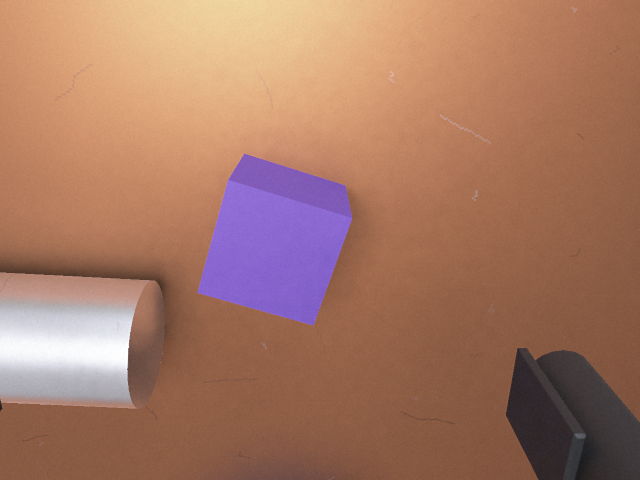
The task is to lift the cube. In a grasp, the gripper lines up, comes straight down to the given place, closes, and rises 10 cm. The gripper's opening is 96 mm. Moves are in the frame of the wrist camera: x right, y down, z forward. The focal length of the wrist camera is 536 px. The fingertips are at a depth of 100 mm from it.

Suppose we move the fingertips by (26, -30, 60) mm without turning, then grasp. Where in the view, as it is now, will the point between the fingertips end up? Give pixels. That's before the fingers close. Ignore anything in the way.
(365, 227)

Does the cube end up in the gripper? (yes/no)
yes

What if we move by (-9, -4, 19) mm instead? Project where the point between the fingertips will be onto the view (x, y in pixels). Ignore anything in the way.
(225, 337)

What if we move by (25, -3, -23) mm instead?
(409, 397)

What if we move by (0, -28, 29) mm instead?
(269, 229)

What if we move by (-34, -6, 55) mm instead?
(159, 309)
